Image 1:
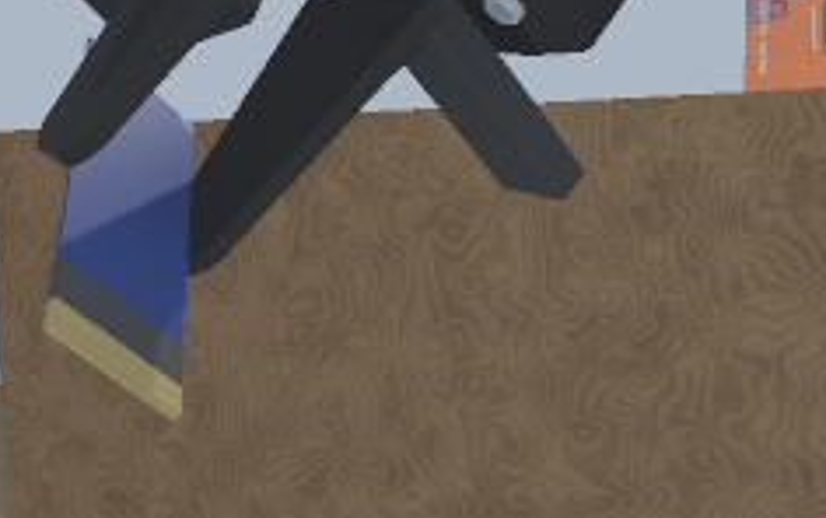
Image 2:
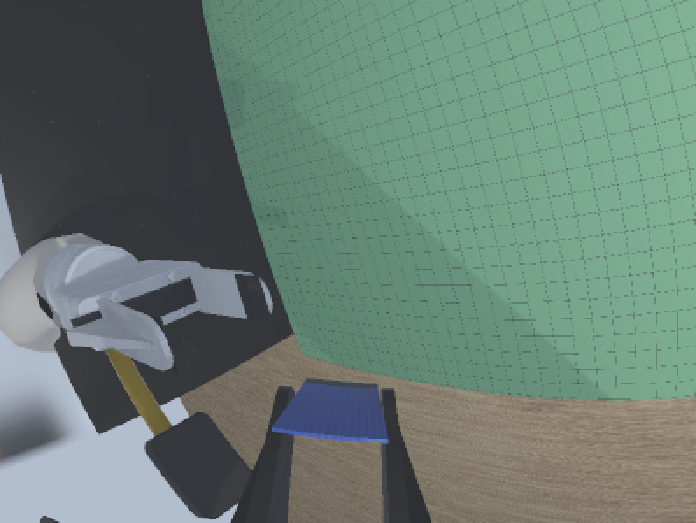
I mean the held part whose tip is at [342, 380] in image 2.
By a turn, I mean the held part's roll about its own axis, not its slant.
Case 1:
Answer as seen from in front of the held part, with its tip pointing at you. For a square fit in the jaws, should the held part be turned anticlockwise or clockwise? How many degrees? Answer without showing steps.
clockwise, 4°
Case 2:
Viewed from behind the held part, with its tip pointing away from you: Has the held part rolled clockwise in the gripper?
yes
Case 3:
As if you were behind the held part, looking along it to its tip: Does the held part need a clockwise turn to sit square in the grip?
no
